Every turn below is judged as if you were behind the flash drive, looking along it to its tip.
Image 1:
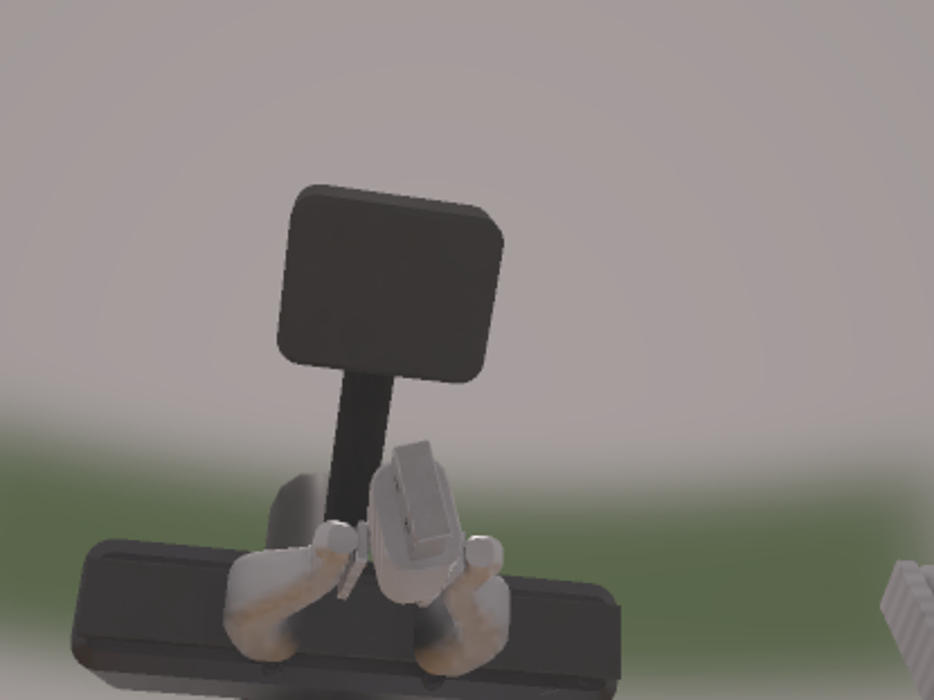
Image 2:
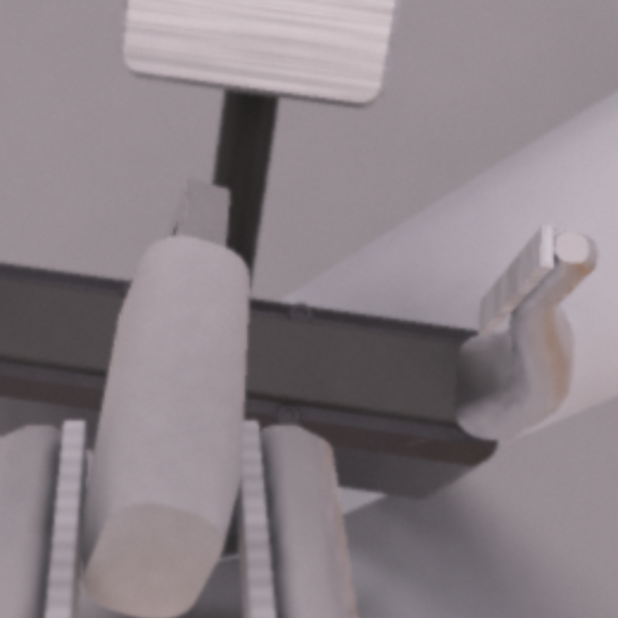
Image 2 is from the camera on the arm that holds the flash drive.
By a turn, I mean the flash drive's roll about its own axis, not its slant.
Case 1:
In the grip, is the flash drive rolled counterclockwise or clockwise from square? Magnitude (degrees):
17 degrees clockwise
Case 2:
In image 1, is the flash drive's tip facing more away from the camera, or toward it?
toward
